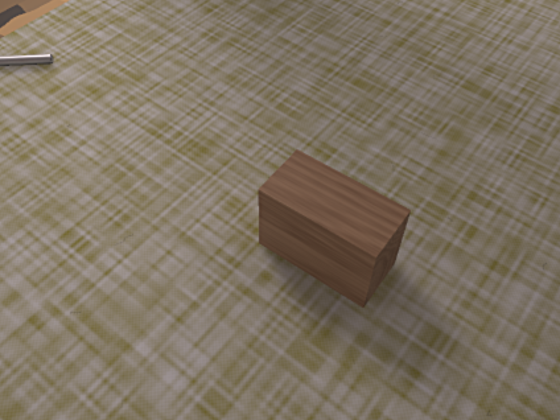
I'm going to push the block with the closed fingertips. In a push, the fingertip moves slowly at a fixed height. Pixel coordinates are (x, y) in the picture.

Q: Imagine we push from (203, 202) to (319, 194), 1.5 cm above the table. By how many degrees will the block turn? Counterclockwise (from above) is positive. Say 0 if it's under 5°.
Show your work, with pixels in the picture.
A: In the picture, it goes mostly right.
The center of mass is at (329, 227).
The push's line passes above the center of mass.
Pushing right, above the center of mass, turns it clockwise.
Answer: -19
